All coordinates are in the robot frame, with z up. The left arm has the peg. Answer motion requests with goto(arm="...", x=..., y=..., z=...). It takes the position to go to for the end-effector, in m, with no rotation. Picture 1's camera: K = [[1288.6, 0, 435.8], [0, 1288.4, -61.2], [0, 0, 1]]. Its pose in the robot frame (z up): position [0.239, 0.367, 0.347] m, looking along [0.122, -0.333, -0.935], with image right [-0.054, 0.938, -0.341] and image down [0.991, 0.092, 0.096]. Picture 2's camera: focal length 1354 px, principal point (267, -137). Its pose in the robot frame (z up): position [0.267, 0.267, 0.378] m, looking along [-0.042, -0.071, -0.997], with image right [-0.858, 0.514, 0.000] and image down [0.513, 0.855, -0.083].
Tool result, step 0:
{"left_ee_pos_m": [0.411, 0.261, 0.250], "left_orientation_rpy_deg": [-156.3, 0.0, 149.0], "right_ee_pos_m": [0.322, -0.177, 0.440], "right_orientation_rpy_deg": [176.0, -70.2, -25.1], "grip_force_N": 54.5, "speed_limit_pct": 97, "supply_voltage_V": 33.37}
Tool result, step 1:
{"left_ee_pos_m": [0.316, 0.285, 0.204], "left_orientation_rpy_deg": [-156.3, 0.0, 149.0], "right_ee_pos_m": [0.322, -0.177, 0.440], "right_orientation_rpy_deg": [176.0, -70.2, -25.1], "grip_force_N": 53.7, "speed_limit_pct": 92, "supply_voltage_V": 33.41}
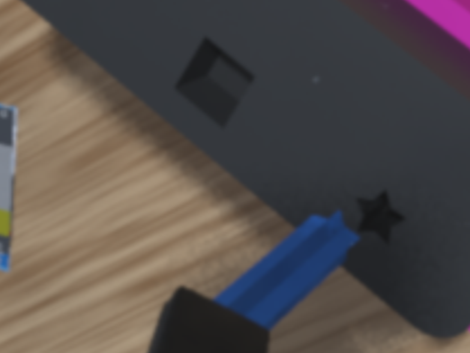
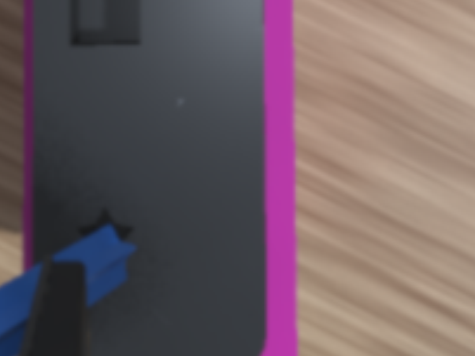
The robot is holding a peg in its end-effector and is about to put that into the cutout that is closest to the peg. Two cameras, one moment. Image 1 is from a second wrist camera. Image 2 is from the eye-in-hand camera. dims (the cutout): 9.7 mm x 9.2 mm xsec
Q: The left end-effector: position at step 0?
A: [0.411, 0.261, 0.250]
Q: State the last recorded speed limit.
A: 92%
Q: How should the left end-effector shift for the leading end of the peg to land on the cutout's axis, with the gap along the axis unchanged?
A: goto(arm="left", x=0.319, y=0.284, z=0.204)
